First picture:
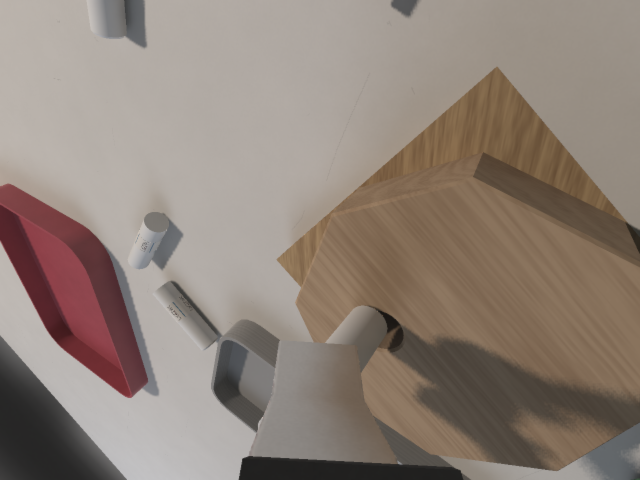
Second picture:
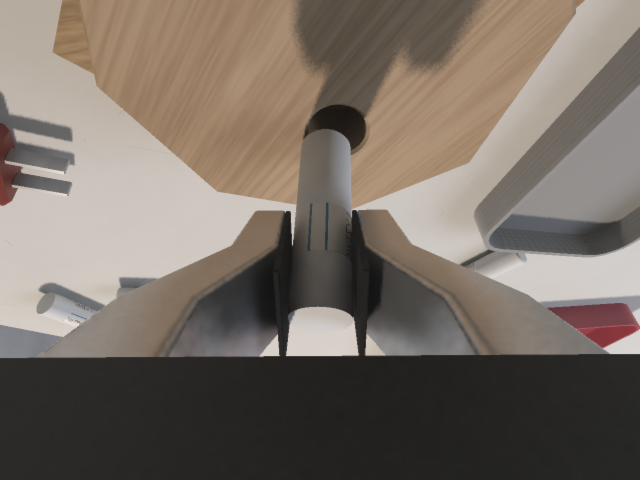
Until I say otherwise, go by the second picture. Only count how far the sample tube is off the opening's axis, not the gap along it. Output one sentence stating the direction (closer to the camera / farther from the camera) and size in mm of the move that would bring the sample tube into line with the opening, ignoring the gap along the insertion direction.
Move it 4.0 mm closer to the camera.
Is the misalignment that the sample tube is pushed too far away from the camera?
Yes
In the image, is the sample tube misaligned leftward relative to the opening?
Yes
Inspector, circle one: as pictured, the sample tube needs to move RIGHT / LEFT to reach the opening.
Right
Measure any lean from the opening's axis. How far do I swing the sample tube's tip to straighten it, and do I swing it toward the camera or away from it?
4.3°, away from the camera
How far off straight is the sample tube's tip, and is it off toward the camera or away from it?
4.3°, toward the camera
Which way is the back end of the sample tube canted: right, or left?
It's canted left.
